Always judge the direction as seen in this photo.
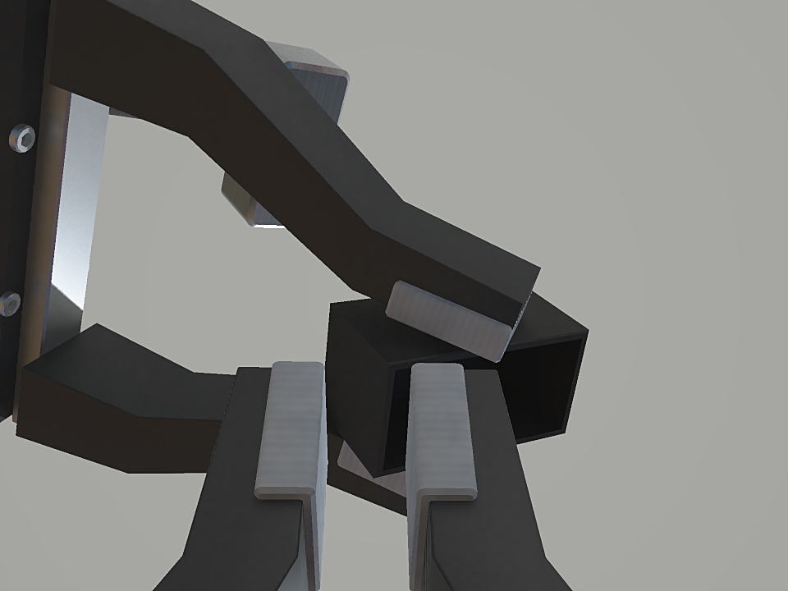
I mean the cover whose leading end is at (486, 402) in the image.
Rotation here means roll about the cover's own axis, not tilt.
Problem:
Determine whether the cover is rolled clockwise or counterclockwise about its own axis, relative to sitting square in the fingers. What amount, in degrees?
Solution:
7° counterclockwise
